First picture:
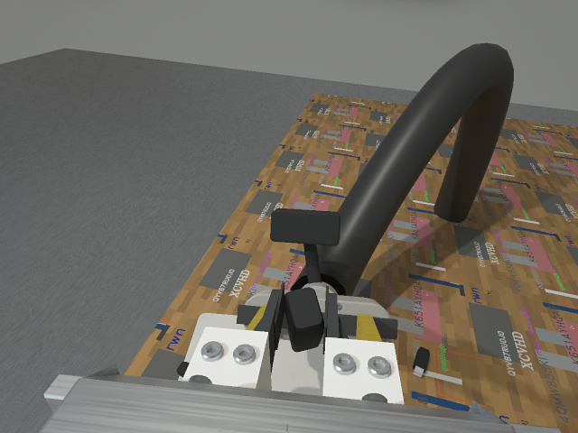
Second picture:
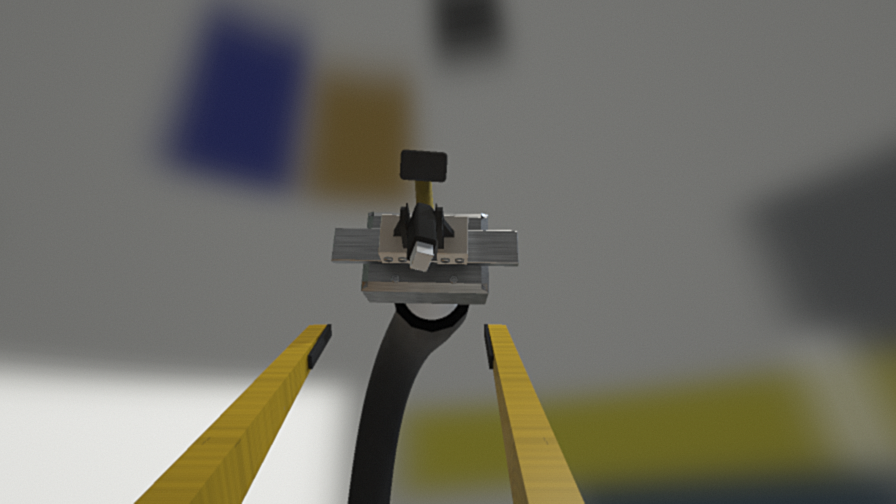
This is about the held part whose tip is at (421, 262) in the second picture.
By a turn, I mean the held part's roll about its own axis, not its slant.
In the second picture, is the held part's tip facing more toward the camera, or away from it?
Toward
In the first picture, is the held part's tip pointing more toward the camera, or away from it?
Away
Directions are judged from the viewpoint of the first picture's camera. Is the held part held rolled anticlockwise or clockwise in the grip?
Anticlockwise
